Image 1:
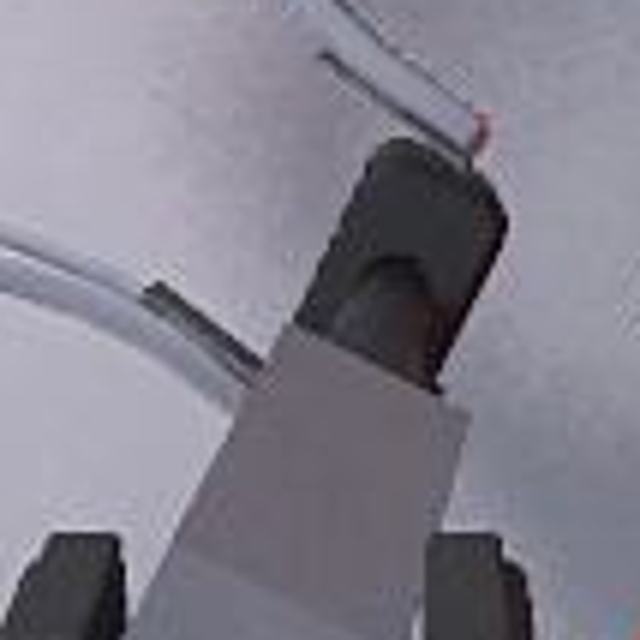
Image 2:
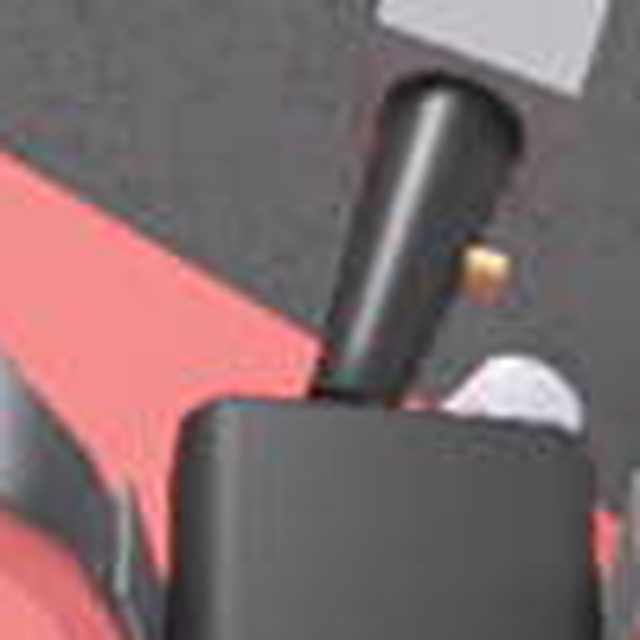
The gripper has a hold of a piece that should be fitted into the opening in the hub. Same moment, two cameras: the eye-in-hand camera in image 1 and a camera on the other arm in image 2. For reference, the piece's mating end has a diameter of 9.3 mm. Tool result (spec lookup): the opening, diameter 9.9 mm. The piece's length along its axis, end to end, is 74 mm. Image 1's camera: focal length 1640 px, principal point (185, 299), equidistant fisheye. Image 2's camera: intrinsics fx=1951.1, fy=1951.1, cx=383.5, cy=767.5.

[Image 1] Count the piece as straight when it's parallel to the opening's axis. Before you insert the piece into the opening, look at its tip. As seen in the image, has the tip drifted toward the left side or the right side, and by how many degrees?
The right side, 9 degrees
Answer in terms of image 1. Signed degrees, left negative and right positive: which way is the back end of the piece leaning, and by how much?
-9°
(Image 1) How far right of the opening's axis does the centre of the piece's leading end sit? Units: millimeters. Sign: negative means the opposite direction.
0
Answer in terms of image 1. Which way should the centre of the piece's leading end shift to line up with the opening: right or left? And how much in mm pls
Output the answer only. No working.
0 mm
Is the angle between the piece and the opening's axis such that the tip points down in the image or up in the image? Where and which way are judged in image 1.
up
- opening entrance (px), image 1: (397, 293)
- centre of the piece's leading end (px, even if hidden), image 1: (396, 298)
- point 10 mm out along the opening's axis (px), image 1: (396, 308)
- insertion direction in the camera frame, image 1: [0.14, -0.17, 0.98]
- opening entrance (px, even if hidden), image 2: (347, 448)
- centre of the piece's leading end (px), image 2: (347, 418)
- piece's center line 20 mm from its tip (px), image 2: (410, 245)
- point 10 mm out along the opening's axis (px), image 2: (345, 353)
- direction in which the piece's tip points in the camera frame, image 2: [-0.29, 0.88, -0.37]
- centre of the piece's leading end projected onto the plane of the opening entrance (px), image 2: (348, 448)
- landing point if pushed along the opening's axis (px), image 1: (396, 293)
